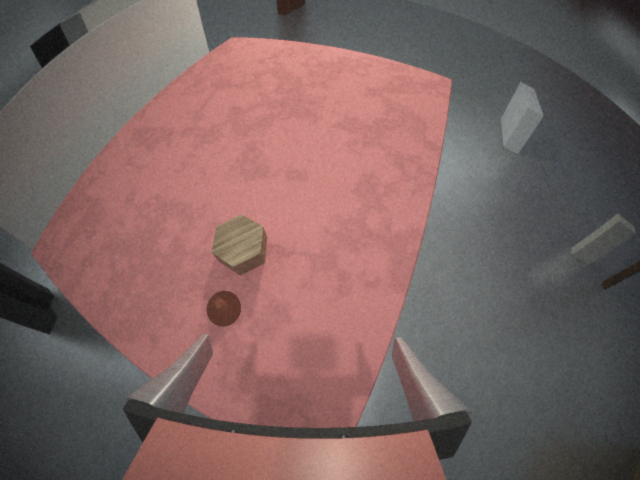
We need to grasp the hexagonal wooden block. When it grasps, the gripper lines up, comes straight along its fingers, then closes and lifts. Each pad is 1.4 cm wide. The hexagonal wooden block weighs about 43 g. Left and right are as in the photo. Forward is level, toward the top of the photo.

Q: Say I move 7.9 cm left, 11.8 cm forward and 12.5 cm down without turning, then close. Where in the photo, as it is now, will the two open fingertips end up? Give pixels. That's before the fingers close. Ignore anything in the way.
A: (200, 244) and (281, 244)

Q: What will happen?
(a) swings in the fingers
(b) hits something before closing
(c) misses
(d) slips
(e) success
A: e

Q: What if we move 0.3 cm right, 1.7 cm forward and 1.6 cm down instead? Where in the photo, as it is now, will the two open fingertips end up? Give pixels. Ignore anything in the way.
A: (228, 318) and (389, 320)

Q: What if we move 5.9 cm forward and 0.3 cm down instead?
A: (225, 246) and (383, 246)
